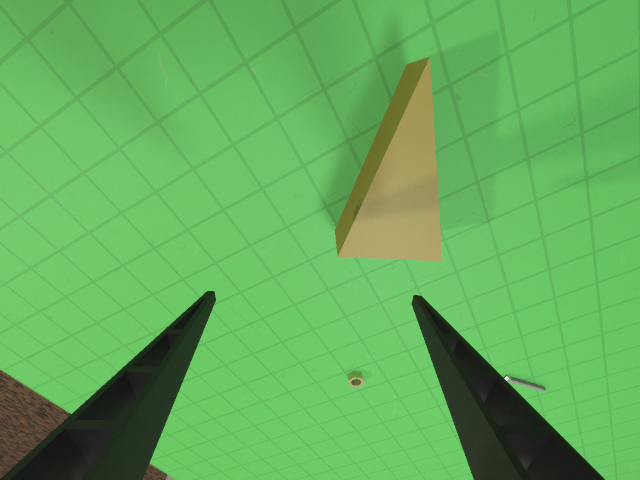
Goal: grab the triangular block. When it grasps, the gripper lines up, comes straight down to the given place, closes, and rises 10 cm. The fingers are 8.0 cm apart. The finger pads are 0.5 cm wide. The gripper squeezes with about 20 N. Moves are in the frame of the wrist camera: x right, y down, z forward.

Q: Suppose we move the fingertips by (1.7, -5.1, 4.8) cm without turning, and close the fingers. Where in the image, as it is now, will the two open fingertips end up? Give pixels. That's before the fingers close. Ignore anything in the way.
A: (275, 189) and (414, 193)

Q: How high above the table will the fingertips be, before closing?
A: 1.3 cm

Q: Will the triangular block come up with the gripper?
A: No.

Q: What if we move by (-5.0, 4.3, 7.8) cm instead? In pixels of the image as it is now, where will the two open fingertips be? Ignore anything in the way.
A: (184, 336) and (302, 338)

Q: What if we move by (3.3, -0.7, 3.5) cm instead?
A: (302, 269) and (453, 272)

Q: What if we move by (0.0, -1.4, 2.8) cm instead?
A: (235, 257) and (394, 260)
